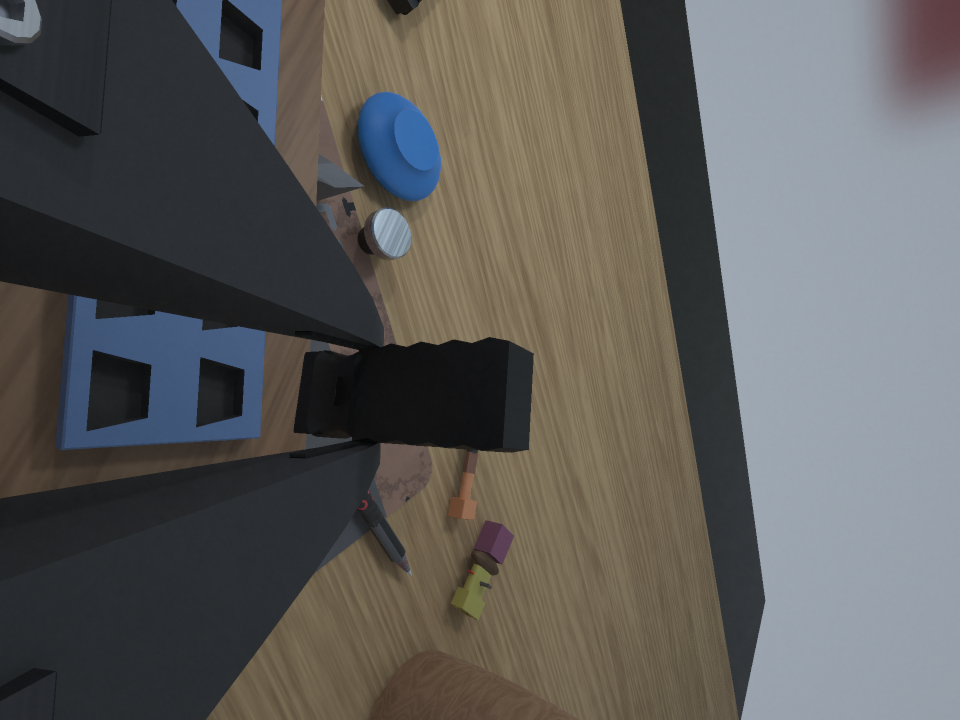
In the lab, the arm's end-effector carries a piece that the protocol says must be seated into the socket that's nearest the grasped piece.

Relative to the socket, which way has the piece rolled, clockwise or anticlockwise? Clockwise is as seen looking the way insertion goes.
clockwise
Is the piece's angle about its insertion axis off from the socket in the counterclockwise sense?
No.
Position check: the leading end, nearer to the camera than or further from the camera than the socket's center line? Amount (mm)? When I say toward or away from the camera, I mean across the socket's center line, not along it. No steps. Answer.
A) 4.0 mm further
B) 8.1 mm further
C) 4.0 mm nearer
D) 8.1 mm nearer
B
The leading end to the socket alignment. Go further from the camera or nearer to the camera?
nearer
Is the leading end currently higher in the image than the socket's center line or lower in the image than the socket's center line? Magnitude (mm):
0.4 mm lower
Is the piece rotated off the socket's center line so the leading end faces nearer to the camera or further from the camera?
nearer
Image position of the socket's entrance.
[221, 392]
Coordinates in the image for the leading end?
[317, 395]
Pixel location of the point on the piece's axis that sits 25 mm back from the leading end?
[378, 395]
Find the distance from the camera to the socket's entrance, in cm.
19.6 cm
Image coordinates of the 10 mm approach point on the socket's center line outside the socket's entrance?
[232, 392]
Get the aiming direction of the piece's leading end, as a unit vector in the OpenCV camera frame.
[-0.86, 0.03, 0.50]
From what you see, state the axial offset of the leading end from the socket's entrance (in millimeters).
52.8
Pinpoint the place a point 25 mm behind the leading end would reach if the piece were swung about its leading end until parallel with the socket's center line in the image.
[366, 395]
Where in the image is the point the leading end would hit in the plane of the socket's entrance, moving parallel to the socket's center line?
[244, 393]
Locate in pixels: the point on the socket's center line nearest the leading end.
[292, 393]
